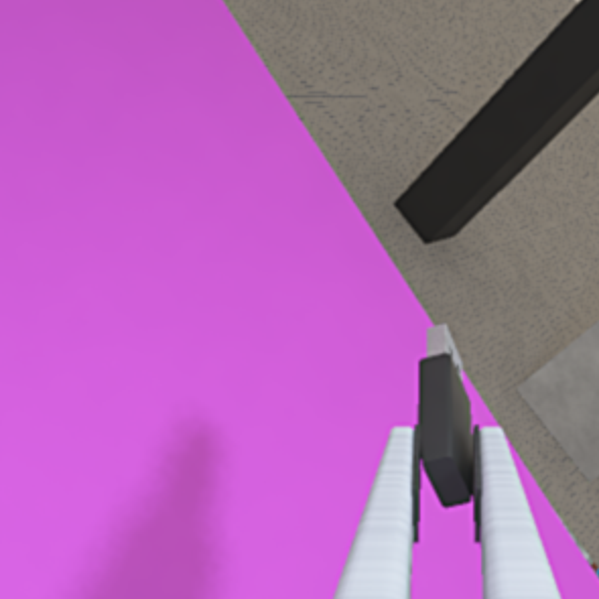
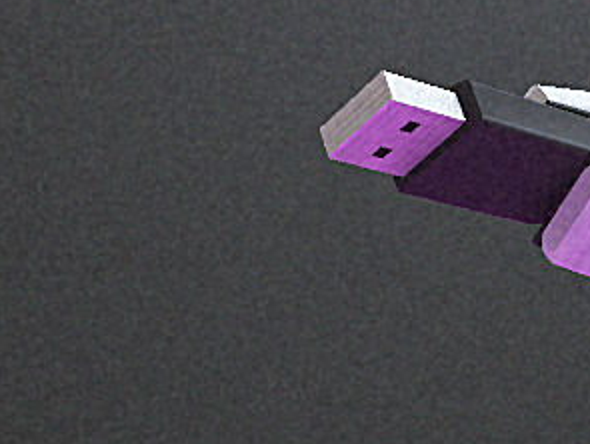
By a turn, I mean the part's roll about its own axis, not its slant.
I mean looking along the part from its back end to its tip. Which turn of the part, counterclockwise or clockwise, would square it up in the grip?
Clockwise
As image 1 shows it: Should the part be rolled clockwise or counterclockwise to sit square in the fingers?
Clockwise
